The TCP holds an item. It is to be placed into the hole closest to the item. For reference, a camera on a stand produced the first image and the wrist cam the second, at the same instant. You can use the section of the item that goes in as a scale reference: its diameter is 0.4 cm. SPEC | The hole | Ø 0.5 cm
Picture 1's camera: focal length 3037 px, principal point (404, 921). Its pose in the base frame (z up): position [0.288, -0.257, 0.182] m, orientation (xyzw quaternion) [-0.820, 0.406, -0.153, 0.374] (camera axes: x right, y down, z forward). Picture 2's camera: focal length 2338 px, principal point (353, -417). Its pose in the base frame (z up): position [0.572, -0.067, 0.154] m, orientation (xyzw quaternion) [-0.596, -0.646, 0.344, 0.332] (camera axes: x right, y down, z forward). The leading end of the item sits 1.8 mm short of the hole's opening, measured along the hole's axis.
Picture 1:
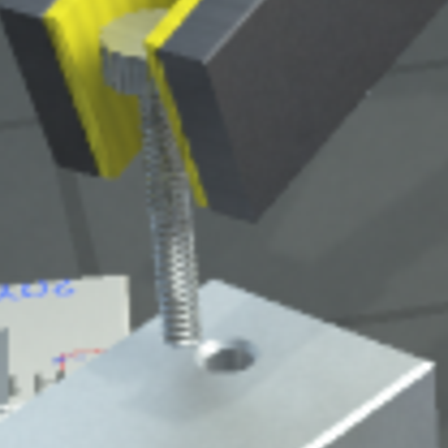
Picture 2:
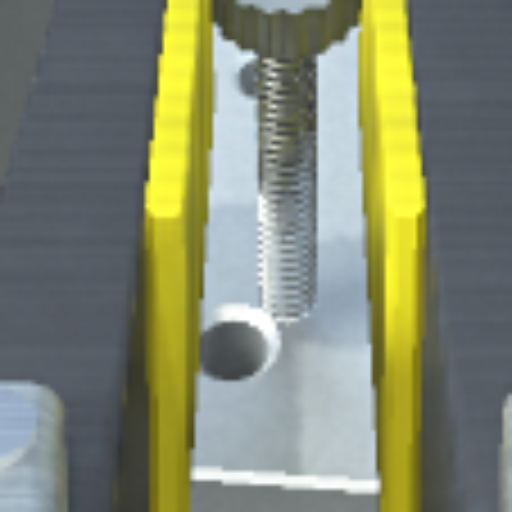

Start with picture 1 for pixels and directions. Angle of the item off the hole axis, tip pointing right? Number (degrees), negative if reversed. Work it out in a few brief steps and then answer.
Tip at (182, 339)
20 mm back along its center line: (163, 148)
If it were straight, that would be at (160, 149)
The difference has a component of 3.2 px right
At about 10.95 px/mm, that's 3.2 / 10.95 = 0.3 mm
Its upper end leans asin(0.3 / 20) = 1° that way, so its tip points left
Answer: -1
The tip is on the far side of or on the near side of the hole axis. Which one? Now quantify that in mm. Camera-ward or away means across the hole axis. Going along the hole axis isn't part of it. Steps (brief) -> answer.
Picture 1: tip at (182, 339), hole at (227, 355)
Picture 2: tip at (287, 301), hole at (232, 343)
Let g be the gap along the axis, d the offset away from picture 1's camera, and s the offset to the right in picture 1
s ≈ -4.1 mm
In picture 1 it looks 1.9 mm out along the axis: 0.85 g + 0.52 d = 1.9
In picture 2 it looks 2.6 mm out along the axis: 0.63 g - 0.61 d - 0.48 s = 2.6
Solving: g = 1.8 mm, d = 0.8 mm
Answer: Far side, 0.8 mm
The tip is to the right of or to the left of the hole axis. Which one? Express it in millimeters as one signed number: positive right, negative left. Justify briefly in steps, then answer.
Tip at (182, 339), hole at (227, 355)
Gap along the axis ≈ 1.8 mm
Pushed straight in, it lands at (184, 355)
Its miss has a component of 42.6 px left
Scale that way ≈ 10.41 px/mm
Offset = 42.6 / 10.41 = 4.1 mm
Answer: -4.1
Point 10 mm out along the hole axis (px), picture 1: (217, 263)
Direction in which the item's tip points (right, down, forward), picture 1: [0.04, 0.74, 0.67]
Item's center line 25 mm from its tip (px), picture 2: (286, 32)
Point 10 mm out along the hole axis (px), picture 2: (231, 240)
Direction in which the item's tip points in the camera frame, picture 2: [-0.01, 0.83, 0.56]
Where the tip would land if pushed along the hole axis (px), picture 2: (287, 318)
